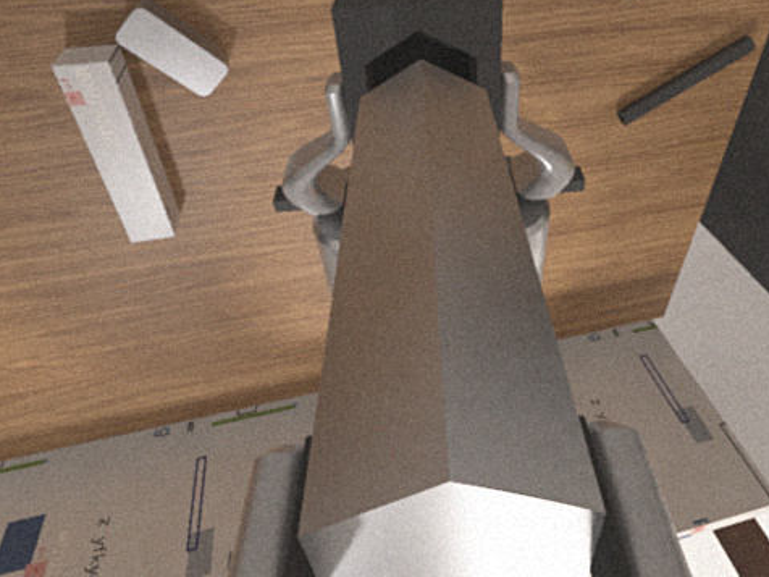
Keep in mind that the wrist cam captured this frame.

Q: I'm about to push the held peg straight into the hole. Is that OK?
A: Yes. It's lined up and straight, so slide it straight in.
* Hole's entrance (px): (423, 91)
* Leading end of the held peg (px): (425, 125)
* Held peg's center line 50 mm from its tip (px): (435, 267)
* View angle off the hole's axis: 25.8°
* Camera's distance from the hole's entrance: 15.2 cm
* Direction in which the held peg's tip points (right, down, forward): [-0.05, -0.59, 0.81]
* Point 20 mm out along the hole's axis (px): (425, 127)
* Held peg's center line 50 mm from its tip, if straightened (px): (435, 267)
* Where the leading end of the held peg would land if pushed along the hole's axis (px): (423, 91)
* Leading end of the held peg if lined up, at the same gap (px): (425, 125)
